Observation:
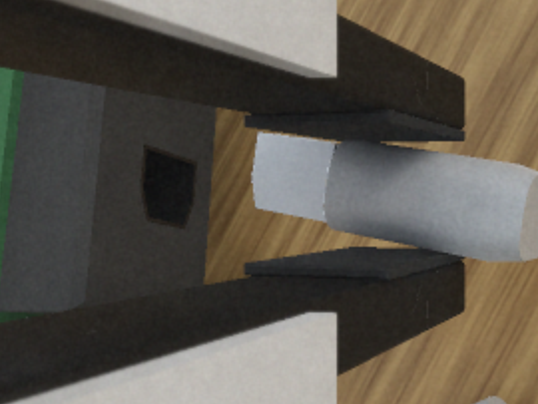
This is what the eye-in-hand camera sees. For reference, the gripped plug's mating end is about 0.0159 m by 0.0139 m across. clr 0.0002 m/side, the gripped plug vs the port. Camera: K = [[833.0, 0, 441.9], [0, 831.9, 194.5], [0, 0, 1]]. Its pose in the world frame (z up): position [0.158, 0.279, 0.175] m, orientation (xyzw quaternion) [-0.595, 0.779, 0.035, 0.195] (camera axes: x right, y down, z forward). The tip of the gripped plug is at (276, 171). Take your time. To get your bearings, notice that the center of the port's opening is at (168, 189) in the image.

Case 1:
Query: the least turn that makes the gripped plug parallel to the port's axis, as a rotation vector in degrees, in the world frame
[0, 0, 12]
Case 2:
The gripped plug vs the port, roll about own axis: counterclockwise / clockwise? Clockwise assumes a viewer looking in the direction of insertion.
counterclockwise
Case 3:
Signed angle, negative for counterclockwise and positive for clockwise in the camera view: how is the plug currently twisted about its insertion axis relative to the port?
-10°
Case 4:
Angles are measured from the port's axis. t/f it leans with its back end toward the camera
true
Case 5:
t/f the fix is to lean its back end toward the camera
false
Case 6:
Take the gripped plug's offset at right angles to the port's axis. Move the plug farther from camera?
Yes
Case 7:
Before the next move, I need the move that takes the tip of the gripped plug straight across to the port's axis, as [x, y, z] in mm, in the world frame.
[0.9, -0.2, -14.1]
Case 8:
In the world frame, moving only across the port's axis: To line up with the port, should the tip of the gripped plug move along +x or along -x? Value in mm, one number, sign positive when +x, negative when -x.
0.9
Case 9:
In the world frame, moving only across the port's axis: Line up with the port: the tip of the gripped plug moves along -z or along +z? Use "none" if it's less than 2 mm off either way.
-z
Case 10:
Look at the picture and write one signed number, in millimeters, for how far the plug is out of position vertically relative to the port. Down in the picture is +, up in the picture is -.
-2.3 mm
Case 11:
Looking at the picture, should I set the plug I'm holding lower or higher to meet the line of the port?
lower
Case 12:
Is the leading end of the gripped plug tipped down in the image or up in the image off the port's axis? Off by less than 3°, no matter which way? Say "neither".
up
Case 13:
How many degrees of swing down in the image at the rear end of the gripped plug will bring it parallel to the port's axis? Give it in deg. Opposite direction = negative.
-12
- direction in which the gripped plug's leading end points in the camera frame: [-0.92, -0.16, 0.37]
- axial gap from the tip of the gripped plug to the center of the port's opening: 35.9 mm
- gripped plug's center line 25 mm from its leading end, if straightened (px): (397, 163)
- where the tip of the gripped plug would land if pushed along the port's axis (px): (123, 180)
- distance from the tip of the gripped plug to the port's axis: 14.1 mm
